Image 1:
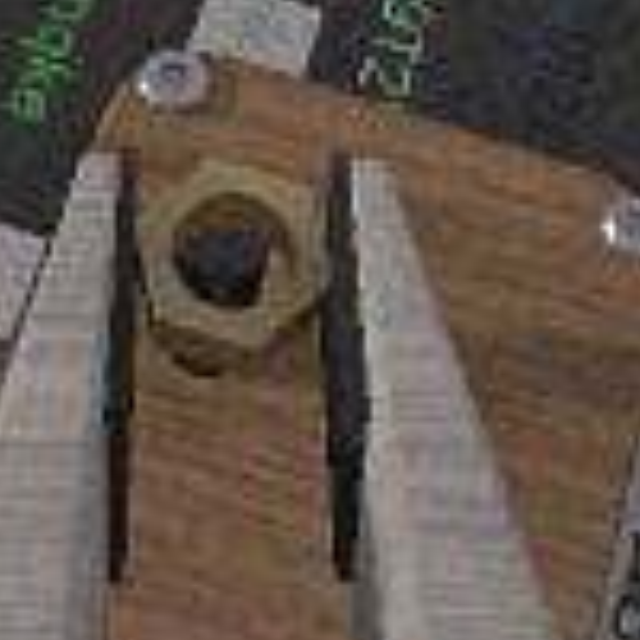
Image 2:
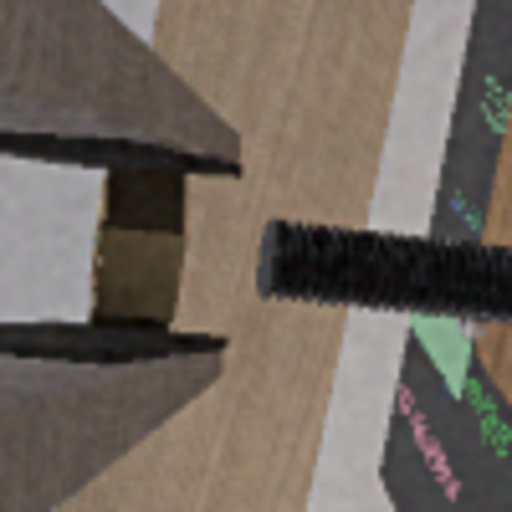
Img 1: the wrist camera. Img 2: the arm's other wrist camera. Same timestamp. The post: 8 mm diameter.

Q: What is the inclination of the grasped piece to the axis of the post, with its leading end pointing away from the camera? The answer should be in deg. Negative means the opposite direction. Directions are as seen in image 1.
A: -1
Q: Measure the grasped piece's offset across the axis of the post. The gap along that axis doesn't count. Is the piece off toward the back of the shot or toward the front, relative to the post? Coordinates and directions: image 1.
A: Toward the front
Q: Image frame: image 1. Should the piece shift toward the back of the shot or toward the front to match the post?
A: Toward the back
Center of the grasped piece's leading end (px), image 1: [228, 283]
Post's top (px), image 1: [227, 230]
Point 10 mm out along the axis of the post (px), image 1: [235, 184]
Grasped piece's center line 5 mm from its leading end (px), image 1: [232, 259]
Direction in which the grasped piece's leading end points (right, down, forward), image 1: [-0.15, 0.43, 0.89]
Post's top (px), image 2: [265, 258]
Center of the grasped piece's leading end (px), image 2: [177, 253]
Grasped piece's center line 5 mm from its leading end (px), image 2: [118, 248]
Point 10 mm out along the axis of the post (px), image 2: [156, 246]
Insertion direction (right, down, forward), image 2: [0.95, 0.13, 0.29]
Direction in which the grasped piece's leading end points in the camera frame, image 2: [0.96, 0.11, 0.27]
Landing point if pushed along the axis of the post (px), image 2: [279, 265]
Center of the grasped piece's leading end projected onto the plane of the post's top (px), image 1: [221, 319]
